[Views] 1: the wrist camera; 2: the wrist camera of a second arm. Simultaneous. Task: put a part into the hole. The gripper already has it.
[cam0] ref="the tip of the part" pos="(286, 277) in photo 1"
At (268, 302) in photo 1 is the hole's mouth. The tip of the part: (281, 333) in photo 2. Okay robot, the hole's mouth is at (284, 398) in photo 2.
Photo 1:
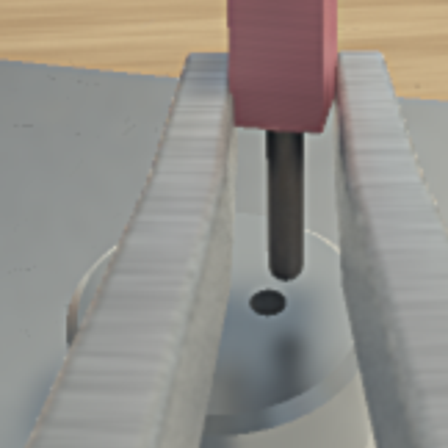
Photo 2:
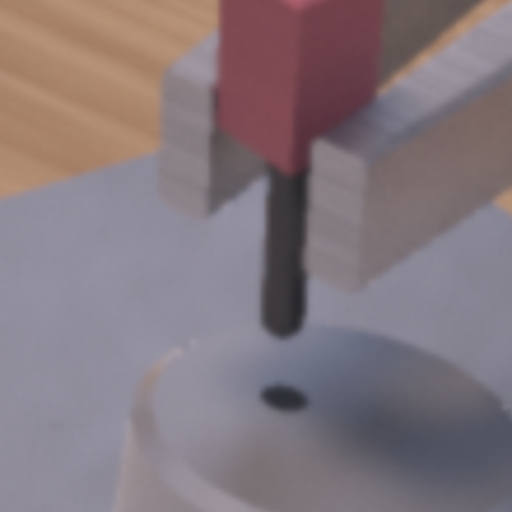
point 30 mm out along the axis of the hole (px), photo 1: (259, 110)
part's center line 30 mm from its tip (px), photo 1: (284, 52)
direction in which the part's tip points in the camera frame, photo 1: [0.01, 0.95, 0.32]
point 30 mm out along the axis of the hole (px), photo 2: (337, 118)
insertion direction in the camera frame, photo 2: [-0.11, 0.86, 0.49]
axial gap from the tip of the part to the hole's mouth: 5.5 mm
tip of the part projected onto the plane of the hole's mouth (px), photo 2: (272, 383)
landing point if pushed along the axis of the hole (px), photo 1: (287, 309)

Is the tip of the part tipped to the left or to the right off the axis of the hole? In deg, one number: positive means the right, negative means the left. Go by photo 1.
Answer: -1

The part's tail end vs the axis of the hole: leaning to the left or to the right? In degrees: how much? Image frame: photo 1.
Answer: right, 1 degree

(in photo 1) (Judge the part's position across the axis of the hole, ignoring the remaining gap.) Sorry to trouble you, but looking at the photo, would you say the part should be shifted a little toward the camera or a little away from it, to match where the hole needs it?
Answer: away

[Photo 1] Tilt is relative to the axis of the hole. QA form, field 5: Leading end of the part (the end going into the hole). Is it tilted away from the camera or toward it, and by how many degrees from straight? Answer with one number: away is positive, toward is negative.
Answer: -9°

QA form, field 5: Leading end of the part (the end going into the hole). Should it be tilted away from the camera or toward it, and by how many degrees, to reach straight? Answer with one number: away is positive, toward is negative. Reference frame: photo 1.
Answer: 9°

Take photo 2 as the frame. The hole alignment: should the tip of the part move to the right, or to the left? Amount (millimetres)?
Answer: right, 1.3 mm

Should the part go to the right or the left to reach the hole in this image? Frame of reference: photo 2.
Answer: The right
